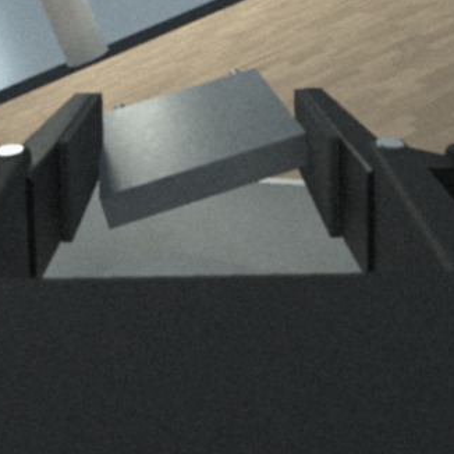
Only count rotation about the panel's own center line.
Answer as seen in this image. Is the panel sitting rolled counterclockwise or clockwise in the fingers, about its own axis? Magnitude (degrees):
Counterclockwise, 13 degrees
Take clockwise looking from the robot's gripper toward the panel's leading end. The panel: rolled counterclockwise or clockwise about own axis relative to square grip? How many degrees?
Counterclockwise, 13 degrees
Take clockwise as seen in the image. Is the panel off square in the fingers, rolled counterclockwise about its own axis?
Yes
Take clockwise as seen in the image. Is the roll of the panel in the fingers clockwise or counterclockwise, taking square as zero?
Counterclockwise
